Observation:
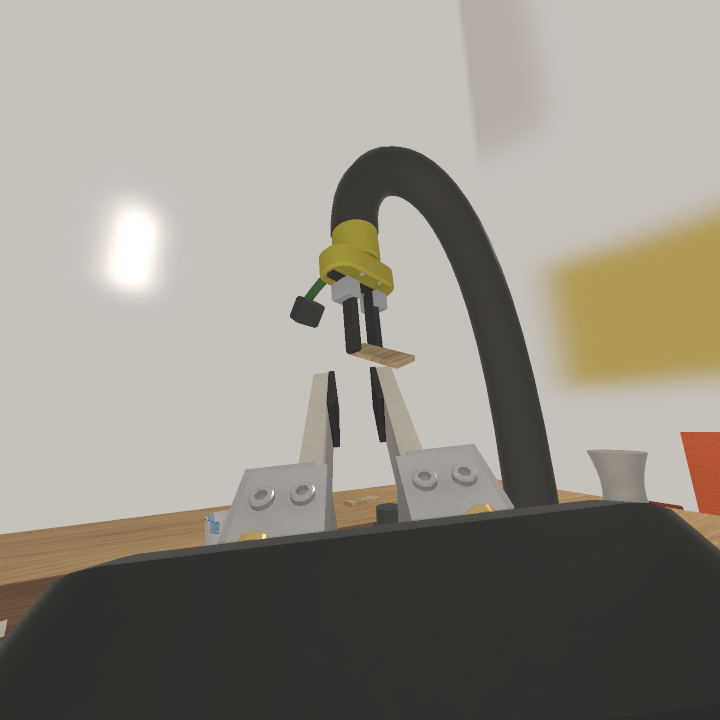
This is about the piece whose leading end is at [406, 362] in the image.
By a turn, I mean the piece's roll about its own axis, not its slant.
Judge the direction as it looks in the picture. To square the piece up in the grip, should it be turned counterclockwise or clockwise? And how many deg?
Clockwise, 25°
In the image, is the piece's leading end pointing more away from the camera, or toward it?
Toward
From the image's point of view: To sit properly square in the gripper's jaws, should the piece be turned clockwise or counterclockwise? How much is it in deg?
Clockwise, 25°
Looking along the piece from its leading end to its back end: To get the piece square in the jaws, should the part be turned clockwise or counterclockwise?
Clockwise
